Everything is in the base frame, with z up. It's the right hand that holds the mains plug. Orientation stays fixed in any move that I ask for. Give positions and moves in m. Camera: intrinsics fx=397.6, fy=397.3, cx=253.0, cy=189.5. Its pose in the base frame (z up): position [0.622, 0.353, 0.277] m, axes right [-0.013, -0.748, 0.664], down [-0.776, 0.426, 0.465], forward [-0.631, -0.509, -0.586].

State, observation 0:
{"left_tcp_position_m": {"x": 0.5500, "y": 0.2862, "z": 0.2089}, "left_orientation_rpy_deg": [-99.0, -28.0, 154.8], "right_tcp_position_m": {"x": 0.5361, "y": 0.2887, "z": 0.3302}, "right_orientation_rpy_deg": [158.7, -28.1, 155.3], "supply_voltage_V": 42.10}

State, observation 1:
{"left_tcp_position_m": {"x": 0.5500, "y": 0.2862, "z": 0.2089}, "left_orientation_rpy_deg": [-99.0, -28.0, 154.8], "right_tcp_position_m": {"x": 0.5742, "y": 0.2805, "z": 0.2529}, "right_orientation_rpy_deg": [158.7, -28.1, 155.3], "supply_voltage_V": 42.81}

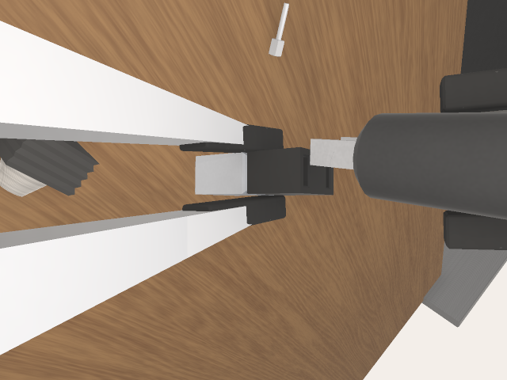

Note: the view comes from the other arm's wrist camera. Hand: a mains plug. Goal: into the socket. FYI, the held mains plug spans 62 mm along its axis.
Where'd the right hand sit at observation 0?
{"x": 0.5361, "y": 0.2887, "z": 0.3302}
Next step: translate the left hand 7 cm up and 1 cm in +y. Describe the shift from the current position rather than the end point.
{"x": 0.0000, "y": 0.0100, "z": 0.0700}
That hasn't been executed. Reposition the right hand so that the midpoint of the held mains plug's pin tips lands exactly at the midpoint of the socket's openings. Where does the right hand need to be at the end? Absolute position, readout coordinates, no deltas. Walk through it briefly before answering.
Now at {"x": 0.5742, "y": 0.2805, "z": 0.2529}
Move by {"x": -0.0069, "y": 0.0014, "z": -0.0008}
x: 0.5742 - 0.0069 = 0.5673
y: 0.2805 + 0.0014 = 0.2819
z: 0.2529 - 0.0008 = 0.2521
Answer: {"x": 0.5673, "y": 0.2819, "z": 0.2521}
